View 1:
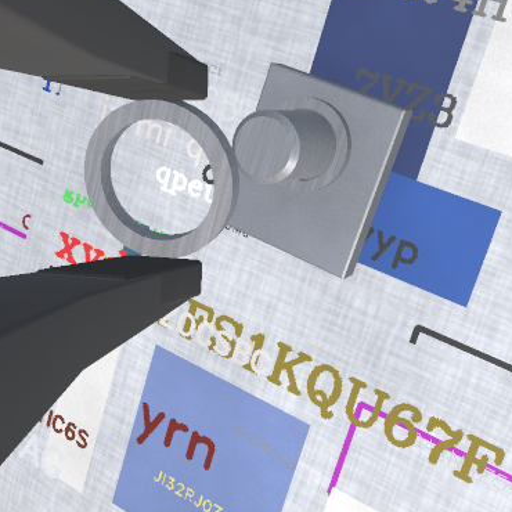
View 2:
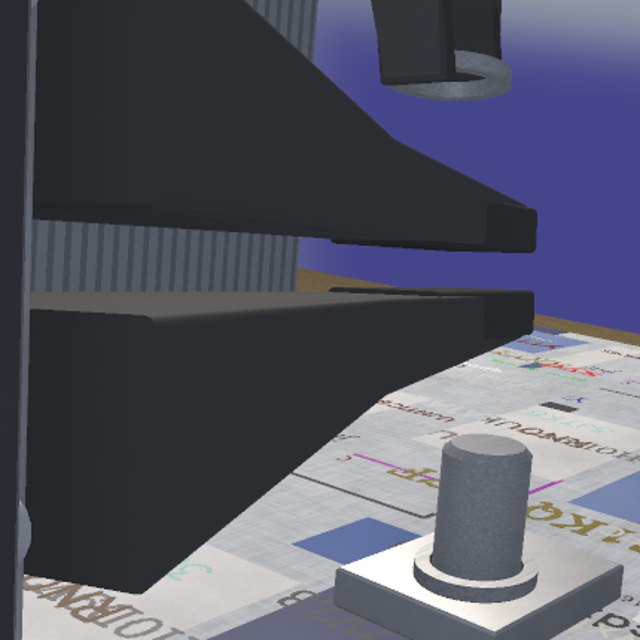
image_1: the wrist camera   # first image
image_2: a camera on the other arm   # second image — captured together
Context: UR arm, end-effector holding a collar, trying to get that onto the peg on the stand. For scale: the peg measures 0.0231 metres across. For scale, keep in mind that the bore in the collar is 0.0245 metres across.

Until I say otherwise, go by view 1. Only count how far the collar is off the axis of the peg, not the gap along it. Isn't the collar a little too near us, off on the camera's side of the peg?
Yes

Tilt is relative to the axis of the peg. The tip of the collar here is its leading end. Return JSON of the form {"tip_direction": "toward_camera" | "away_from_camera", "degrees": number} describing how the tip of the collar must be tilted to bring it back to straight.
{"tip_direction": "toward_camera", "degrees": 6}

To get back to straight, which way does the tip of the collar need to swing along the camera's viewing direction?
Toward the camera

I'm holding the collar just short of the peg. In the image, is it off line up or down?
down

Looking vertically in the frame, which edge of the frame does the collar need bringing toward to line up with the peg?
The top edge

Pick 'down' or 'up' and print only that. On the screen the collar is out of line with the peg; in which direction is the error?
down

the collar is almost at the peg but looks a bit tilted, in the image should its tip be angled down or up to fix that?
its tip should be angled down.

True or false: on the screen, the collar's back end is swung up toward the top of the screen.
False

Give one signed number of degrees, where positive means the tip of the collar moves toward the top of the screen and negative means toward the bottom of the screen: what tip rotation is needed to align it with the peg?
-10
